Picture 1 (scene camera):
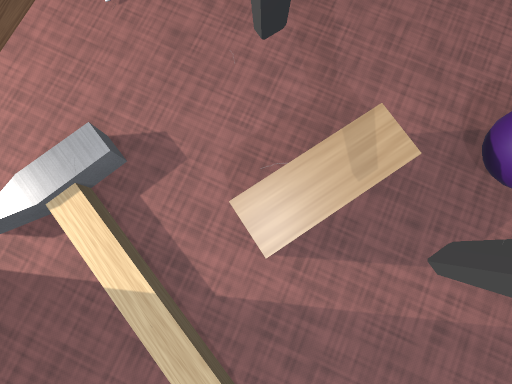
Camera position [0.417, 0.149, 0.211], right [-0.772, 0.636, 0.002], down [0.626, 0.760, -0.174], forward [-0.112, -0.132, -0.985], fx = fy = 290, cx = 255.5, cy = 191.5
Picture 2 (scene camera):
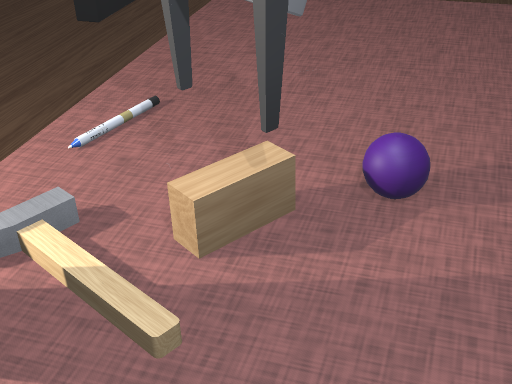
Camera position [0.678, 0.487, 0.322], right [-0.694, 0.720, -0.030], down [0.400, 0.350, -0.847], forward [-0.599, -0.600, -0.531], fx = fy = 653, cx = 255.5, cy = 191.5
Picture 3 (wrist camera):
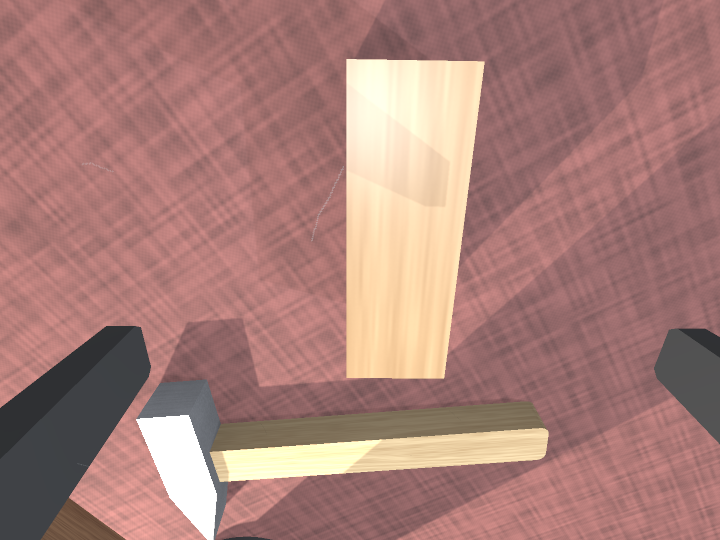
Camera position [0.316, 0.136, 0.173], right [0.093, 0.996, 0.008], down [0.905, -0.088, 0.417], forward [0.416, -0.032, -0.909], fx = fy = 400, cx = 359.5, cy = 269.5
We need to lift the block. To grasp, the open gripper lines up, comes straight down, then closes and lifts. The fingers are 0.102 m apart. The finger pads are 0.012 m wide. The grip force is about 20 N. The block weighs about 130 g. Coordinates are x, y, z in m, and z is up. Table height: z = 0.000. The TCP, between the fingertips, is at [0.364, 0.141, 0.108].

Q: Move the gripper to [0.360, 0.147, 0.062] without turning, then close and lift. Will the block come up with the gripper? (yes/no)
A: no
